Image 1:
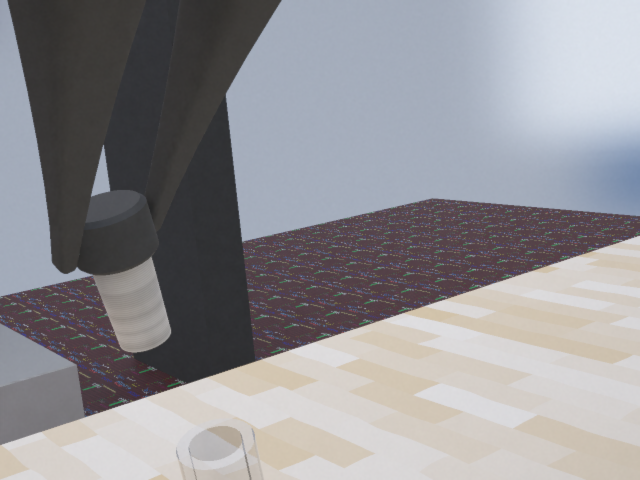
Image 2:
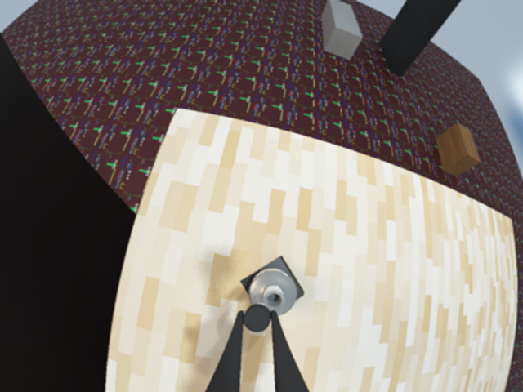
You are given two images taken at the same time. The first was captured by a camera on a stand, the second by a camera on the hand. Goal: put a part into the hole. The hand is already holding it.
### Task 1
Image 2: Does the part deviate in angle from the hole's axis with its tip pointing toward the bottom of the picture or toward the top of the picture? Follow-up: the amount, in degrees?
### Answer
Down, 1°

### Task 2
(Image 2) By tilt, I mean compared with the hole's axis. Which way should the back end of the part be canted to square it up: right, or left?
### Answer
It should be canted right.
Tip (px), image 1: (145, 337)
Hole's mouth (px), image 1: (215, 443)
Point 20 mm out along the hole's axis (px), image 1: (198, 372)
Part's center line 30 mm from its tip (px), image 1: (103, 208)
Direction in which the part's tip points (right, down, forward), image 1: [0.18, 0.88, 0.44]
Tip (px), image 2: (260, 309)
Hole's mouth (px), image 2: (274, 300)
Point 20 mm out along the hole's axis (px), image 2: (274, 305)
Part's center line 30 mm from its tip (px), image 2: (256, 319)
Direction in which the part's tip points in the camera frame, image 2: [0.08, 0.23, 0.97]
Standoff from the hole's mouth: 35.7 mm
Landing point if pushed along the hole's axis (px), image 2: (261, 300)
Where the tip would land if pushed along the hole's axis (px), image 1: (180, 471)

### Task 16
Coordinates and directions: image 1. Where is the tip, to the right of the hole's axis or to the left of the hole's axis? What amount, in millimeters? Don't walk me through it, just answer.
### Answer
Left, 9.3 mm

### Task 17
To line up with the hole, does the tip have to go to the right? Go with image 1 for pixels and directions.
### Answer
Yes

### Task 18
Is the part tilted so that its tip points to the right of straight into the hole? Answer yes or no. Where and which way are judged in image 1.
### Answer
yes

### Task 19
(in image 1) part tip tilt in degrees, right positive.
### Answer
3
